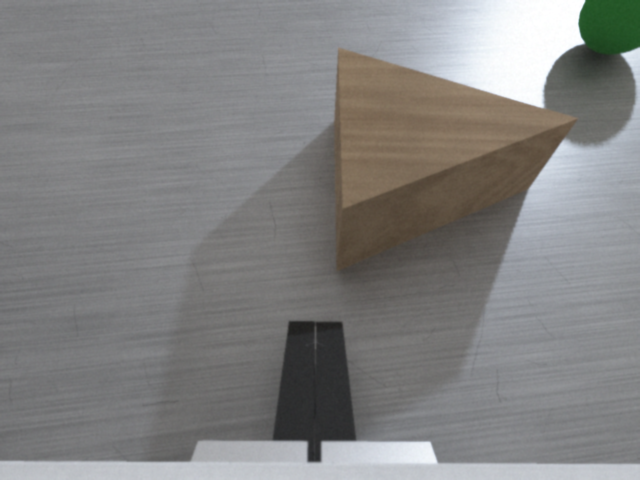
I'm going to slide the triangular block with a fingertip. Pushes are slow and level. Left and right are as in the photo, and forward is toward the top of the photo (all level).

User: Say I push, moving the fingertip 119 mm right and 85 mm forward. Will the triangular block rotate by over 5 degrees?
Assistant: No.
